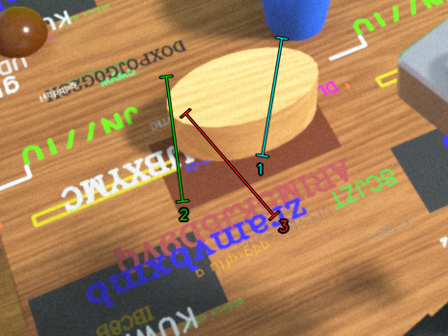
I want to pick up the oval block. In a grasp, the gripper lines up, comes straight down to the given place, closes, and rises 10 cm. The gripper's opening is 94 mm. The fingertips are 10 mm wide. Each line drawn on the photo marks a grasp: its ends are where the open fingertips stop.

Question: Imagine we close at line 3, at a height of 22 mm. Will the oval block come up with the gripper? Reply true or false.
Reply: false
